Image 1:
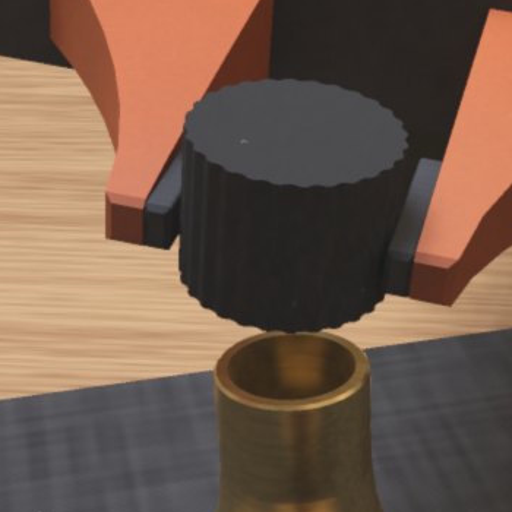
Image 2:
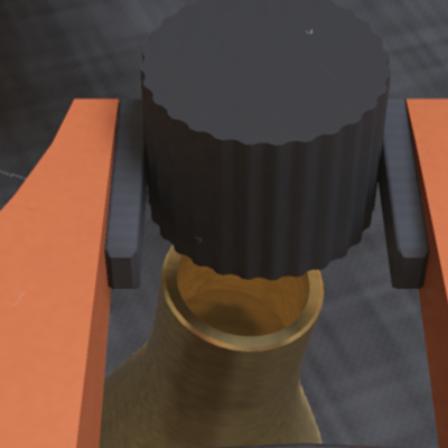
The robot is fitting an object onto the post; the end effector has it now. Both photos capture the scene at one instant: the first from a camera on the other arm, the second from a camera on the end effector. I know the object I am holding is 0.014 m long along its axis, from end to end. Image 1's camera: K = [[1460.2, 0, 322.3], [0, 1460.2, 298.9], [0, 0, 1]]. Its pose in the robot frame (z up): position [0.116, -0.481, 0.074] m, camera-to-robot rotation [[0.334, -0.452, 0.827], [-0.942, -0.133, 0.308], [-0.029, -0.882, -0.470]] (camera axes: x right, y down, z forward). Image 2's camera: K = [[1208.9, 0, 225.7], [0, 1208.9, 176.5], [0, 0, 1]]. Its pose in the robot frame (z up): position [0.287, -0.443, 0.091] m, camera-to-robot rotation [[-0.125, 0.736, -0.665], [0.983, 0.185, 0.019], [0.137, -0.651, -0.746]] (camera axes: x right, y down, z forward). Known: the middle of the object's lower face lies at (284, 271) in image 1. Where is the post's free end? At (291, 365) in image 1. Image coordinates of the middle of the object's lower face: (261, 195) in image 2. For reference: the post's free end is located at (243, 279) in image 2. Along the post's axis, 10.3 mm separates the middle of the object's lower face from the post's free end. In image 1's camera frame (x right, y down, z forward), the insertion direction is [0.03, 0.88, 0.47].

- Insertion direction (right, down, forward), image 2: [-0.14, 0.65, 0.75]
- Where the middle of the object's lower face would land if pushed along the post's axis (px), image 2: (243, 269)
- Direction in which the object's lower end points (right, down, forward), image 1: [-0.09, 0.82, 0.57]
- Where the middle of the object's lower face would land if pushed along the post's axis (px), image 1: (289, 371)
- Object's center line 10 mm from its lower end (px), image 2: (264, 102)
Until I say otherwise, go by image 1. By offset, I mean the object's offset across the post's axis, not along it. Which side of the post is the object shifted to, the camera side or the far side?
The camera side, 1.1 mm.
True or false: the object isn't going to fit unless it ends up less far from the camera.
False
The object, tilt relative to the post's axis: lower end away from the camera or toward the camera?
Away
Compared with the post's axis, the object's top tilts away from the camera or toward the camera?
Toward
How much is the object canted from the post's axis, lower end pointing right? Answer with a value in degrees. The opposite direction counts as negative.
-6.3
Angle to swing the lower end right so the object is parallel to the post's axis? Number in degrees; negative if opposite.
6.3
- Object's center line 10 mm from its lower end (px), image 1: (292, 172)
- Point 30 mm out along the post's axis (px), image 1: (277, 51)
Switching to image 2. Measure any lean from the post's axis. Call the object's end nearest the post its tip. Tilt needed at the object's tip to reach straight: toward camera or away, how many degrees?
Away, 3.3°
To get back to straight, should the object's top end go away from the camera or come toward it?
Toward
